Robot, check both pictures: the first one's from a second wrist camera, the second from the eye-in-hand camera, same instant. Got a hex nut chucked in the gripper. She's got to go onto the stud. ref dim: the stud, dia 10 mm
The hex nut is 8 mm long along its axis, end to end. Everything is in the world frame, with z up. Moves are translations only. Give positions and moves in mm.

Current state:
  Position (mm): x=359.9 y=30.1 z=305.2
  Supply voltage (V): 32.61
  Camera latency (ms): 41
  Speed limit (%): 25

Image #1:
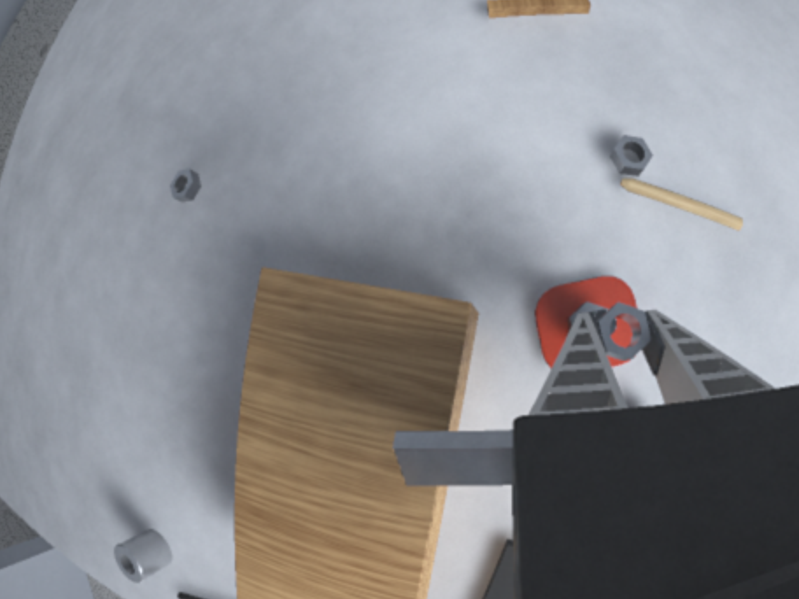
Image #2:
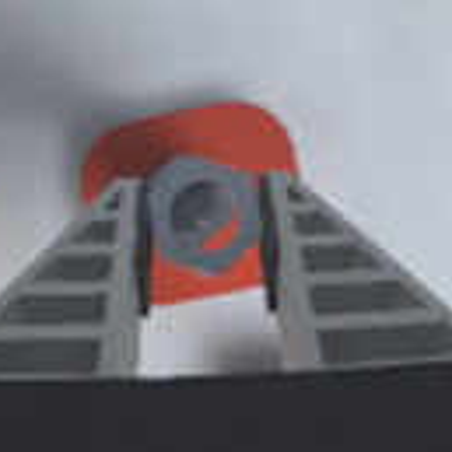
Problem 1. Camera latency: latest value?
41 ms
